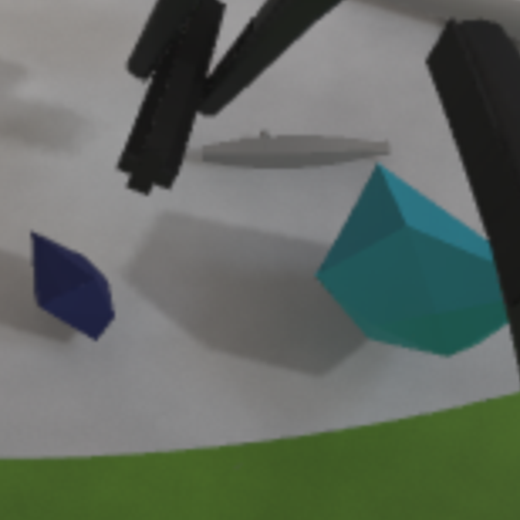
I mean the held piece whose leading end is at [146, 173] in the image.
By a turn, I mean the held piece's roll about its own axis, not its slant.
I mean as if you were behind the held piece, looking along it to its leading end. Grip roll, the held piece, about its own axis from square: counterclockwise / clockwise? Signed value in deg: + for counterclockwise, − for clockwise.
-10
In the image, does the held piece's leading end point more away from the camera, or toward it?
toward
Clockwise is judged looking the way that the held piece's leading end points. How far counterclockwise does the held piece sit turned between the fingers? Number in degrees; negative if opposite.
-10
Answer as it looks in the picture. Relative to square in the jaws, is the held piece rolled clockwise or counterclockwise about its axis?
counterclockwise
